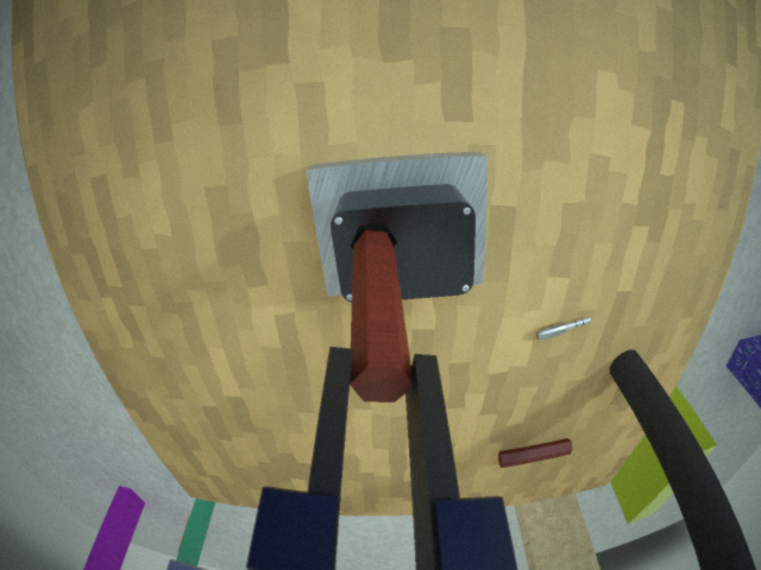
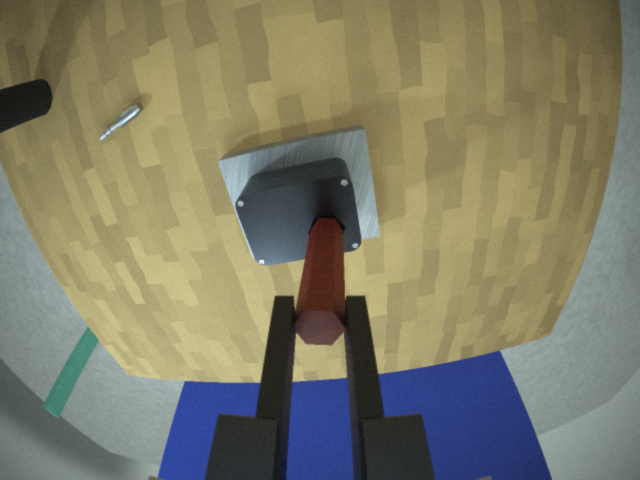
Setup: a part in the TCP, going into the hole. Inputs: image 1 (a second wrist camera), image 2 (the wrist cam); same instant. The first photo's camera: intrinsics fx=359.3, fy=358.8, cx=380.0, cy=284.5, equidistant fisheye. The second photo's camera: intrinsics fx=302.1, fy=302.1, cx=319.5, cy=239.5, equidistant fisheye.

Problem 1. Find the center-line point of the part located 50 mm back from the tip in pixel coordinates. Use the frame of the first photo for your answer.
(377, 298)
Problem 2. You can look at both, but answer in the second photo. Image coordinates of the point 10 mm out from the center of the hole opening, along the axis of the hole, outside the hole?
(327, 237)
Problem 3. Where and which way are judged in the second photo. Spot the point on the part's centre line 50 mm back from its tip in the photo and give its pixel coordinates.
(323, 267)
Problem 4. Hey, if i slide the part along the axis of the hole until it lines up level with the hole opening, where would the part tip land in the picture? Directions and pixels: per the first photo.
(374, 245)
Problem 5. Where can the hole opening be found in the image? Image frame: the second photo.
(326, 230)
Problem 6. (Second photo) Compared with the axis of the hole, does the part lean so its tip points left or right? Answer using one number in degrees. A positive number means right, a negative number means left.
3.0
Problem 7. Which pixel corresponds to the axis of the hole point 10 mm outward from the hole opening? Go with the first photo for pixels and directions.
(373, 250)
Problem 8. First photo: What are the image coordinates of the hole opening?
(373, 243)
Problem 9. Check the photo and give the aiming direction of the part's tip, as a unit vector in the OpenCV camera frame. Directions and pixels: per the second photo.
[0.05, -0.44, 0.89]
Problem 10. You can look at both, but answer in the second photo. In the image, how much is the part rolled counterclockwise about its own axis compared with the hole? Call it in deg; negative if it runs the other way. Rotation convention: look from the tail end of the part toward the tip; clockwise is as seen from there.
-11.6
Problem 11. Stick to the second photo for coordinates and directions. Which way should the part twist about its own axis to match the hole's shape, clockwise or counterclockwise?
counterclockwise
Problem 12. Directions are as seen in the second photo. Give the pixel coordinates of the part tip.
(326, 231)
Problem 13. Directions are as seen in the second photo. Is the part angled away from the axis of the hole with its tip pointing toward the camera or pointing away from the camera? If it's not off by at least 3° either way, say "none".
away
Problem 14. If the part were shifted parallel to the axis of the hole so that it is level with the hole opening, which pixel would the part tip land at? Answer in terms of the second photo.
(326, 229)
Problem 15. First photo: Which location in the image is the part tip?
(374, 246)
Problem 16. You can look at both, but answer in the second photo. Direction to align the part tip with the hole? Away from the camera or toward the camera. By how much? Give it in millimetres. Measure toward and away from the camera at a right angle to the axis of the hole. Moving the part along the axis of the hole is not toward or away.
away, 0.9 mm
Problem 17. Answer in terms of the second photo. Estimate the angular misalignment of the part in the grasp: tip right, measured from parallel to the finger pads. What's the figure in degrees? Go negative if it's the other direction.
3.0
